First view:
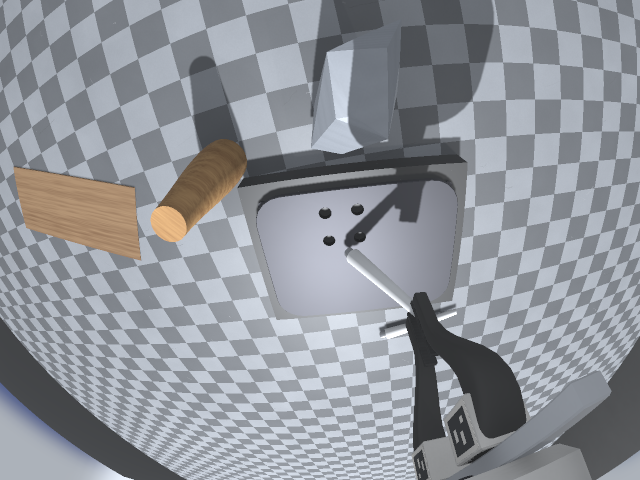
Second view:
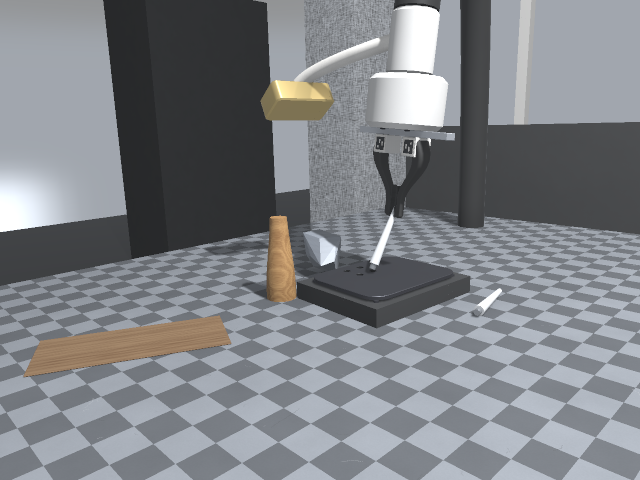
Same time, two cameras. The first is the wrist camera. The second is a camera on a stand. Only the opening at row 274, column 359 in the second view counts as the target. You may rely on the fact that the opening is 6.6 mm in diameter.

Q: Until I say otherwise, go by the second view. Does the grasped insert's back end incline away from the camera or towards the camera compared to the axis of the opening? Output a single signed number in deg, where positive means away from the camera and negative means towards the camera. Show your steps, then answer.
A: If it were straight, the grasped insert would be seen about 74° from end-on
It's seen about 94° from end-on
Its back end leans 94 - 74 = 20° away from the camera, so its tip points towards the camera
=> 20
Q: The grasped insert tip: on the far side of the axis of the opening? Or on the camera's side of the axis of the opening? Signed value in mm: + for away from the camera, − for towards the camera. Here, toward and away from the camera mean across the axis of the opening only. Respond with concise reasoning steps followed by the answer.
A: The second view: tip at (372, 269), opening at (359, 274)
The first view: tip at (348, 251), opening at (329, 240)
Let g be the gap along the axis, d the offset away from the second view's camera, and s the offset to the right in the second view
s ≈ 11.5 mm
In the second view it looks 5.2 mm out along the axis: 0.96 g + 0.29 d = 5.2
In the first view it looks 6.6 mm out along the axis: 0.53 g - 0.66 d + 0.54 s = 6.6
Solving: g = 4.5 mm, d = 3.0 mm
=> 3.0
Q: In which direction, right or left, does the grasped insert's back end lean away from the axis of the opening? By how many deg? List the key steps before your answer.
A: Tip at (372, 269)
50 mm back along its center line: (391, 220)
If it were straight, that would be at (371, 216)
The difference has a component of 20.0 px right
At about 1.07 px/mm, that's 20.0 / 1.07 = 18.7 mm
Its back end leans asin(18.7 / 50) = 22° that way, so its tip points left
=> Right, 22 degrees
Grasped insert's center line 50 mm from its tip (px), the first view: (406, 302)
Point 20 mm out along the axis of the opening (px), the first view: (329, 261)
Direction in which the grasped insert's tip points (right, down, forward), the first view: [-0.47, -0.45, 0.76]
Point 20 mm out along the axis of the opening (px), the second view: (359, 254)
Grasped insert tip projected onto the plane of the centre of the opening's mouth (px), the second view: (372, 273)
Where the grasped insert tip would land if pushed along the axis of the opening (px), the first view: (347, 247)
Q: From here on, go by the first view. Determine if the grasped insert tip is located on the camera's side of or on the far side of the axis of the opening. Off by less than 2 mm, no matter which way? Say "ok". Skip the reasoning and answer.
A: Far side
